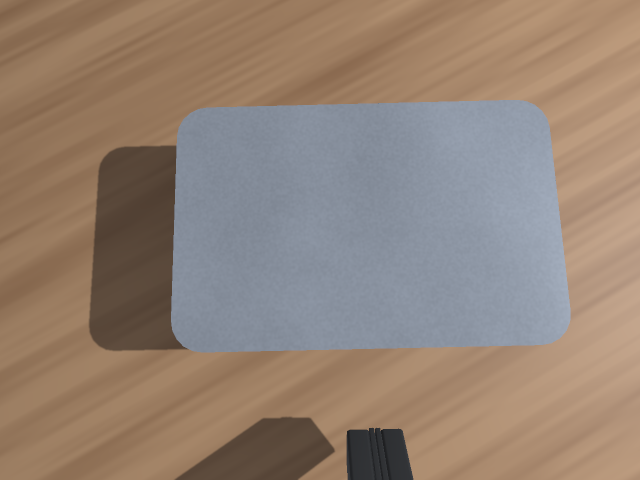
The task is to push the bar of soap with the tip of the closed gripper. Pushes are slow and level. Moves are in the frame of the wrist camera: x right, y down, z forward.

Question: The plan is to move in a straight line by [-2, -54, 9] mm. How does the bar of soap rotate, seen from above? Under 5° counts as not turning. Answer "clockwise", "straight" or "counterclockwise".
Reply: straight
